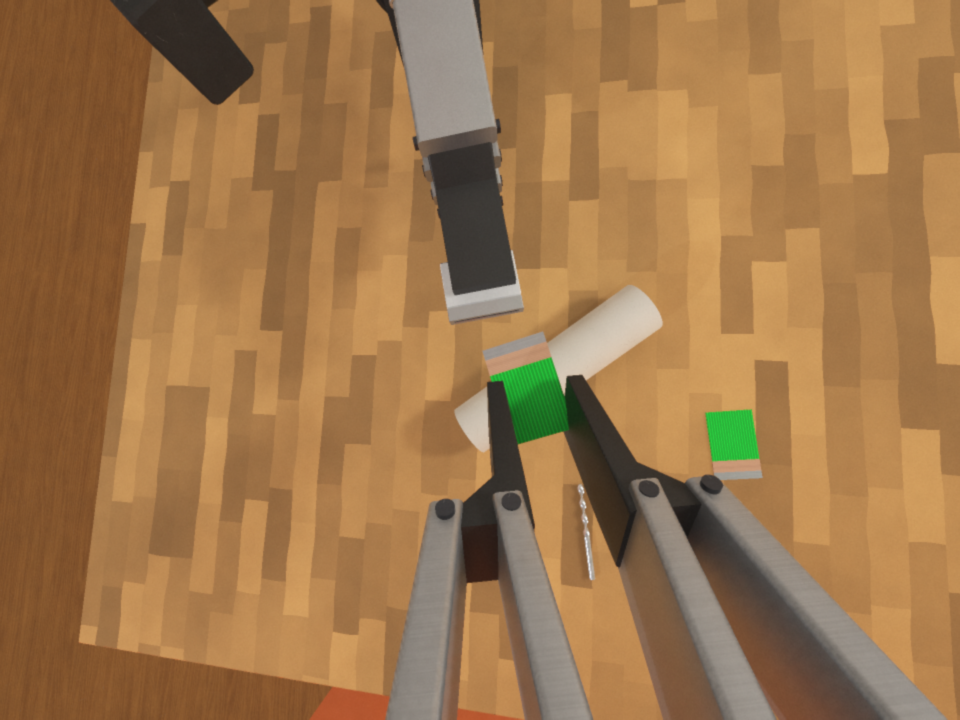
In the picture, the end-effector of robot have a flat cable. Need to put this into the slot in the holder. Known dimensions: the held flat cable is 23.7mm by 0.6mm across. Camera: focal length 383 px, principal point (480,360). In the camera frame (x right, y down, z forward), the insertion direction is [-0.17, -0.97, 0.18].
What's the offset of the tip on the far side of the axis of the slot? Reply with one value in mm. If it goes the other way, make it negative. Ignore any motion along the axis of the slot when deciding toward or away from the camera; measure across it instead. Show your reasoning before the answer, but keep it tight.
Tip at (512,341), slot at (486,316)
Gap along the axis ≈ 11.7 mm
Pushed straight in, it lands at (506,311)
Its miss has a component of 0.9 px toward the camera
Scale that way ≈ 0.74 px/mm
Offset = 0.9 / 0.74 = 1.2 mm
Final answer: -1.2
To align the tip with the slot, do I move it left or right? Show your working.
Tip at (512,341), slot at (486,316)
Gap along the axis ≈ 11.7 mm
Pushed straight in, it lands at (506,311)
Its miss has a component of 20.6 px right
Scale that way ≈ 2.63 px/mm
Offset = 20.6 / 2.63 = 7.8 mm
Final answer: left
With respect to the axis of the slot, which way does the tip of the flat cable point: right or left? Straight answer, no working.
left
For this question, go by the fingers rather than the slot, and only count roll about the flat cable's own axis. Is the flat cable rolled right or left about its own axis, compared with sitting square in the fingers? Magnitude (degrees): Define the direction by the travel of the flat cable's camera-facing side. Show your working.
Across its tip, its midline runs from (483,350) to (542,331)
Square in the fingers, that would run from (483,349) to (541,333)
So it's rolled about 12° left
Final answer: left, 12°
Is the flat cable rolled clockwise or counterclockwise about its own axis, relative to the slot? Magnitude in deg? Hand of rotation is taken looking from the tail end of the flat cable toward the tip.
counterclockwise, 5°
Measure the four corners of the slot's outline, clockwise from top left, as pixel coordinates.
(454,321), (518,309), (518,311), (455,323)
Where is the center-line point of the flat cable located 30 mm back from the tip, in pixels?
(536,419)
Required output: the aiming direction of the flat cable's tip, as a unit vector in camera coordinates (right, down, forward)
[-0.28, -0.94, 0.20]
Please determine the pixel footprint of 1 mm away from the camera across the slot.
0.7
